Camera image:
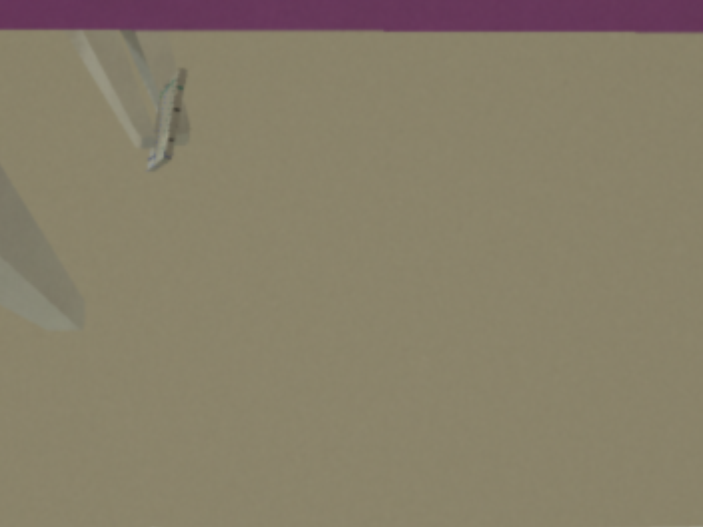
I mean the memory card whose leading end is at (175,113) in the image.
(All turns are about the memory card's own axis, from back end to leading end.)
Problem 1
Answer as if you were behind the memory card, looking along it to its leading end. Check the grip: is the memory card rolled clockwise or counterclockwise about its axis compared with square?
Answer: Counterclockwise
